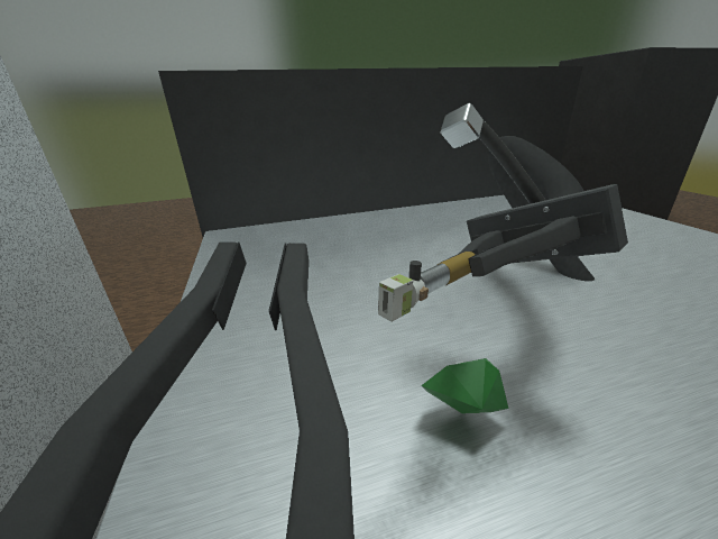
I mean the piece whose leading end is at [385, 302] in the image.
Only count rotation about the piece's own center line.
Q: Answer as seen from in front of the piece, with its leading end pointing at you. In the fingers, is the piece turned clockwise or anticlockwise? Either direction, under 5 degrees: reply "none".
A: Clockwise
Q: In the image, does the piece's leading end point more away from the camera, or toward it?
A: Toward
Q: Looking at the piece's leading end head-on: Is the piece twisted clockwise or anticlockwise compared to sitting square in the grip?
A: Clockwise
